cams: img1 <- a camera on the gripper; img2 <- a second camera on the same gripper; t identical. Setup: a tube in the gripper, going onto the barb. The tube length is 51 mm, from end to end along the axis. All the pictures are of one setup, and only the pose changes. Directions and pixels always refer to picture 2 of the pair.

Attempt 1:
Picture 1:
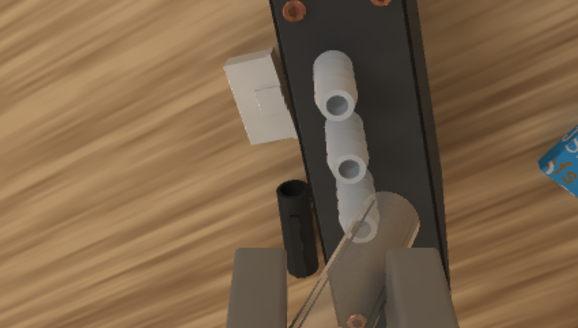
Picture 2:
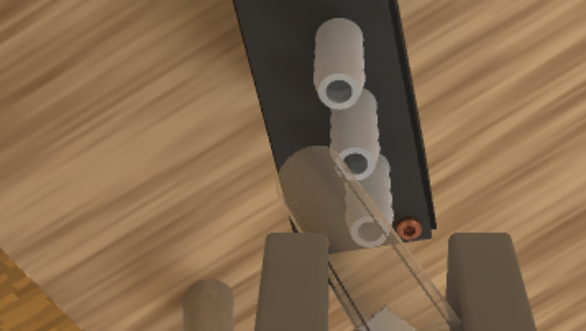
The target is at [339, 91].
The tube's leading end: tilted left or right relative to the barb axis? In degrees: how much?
24° left

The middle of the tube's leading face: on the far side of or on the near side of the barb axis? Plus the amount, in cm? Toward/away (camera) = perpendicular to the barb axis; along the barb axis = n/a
1.28 cm to the far side

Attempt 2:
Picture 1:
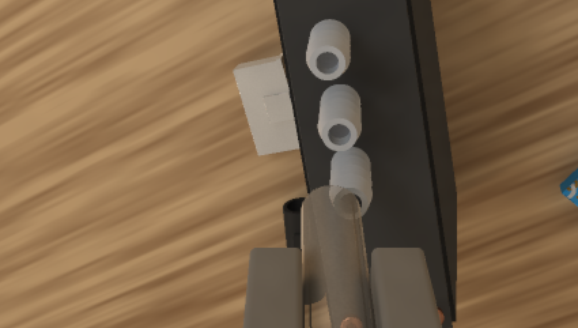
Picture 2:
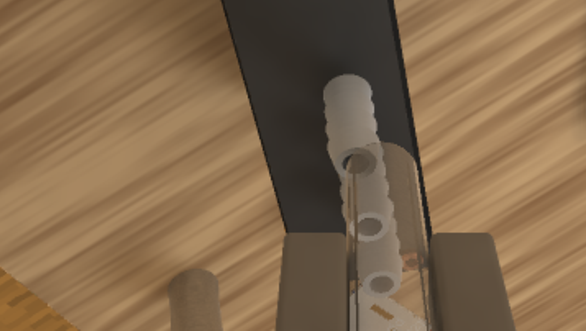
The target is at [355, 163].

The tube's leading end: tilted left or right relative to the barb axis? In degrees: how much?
3° right

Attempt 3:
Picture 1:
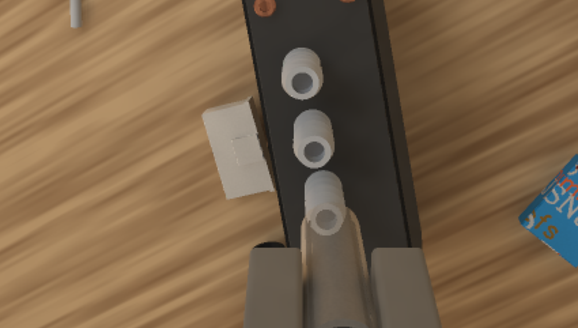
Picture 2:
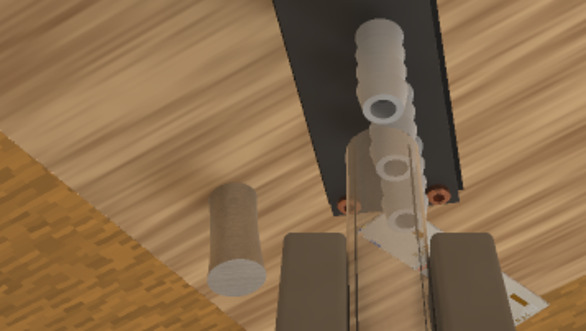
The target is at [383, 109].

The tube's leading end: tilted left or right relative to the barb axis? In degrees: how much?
0°

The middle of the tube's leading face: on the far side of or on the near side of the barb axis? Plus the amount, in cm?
0.17 cm to the far side

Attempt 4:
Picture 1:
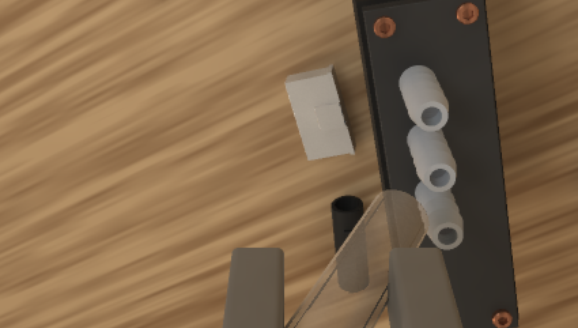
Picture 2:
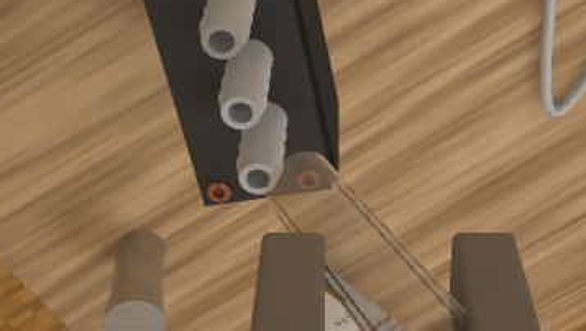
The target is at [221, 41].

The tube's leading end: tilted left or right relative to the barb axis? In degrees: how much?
27° left

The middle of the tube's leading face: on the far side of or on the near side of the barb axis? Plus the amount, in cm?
1.78 cm to the far side

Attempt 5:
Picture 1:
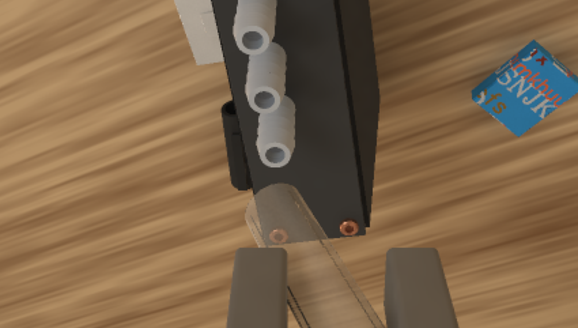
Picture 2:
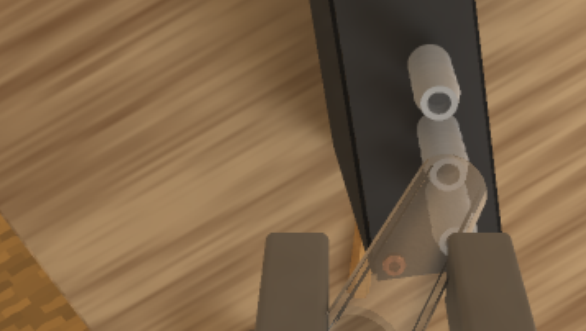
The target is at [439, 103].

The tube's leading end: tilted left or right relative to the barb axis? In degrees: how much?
22° right

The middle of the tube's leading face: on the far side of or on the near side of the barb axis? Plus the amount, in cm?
0.52 cm to the far side

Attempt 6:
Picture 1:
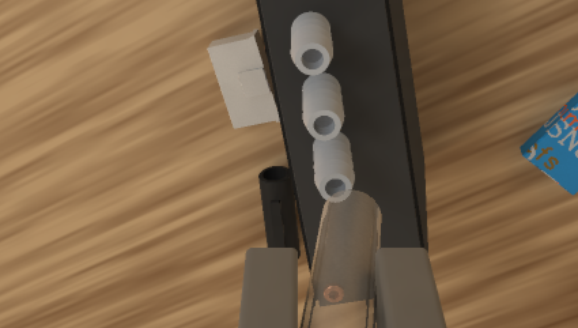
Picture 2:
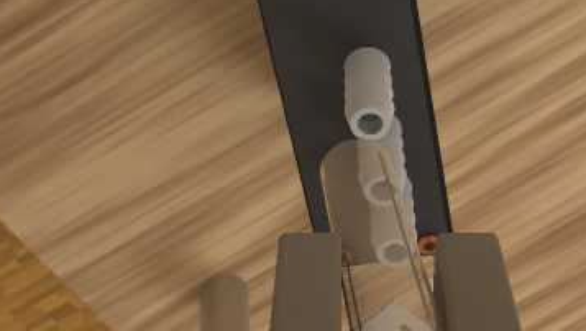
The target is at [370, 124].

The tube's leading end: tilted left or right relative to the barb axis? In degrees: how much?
8° left

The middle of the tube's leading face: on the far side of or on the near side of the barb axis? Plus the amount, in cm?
0.05 cm to the far side
